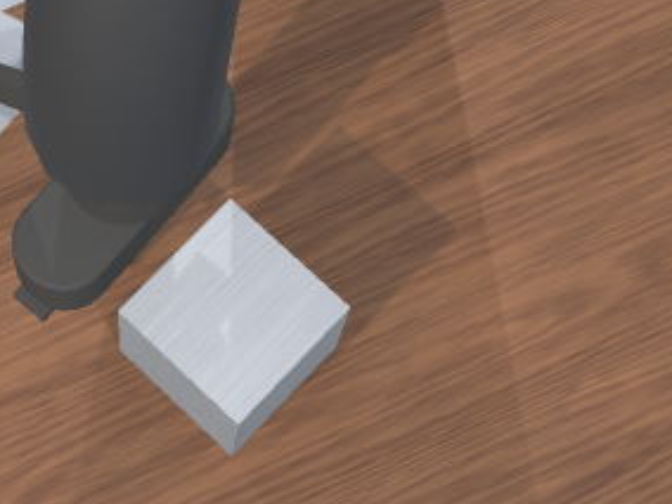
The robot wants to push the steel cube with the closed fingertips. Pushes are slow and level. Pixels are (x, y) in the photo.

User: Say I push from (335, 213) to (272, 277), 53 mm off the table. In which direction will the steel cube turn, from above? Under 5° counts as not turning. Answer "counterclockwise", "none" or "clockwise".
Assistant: none
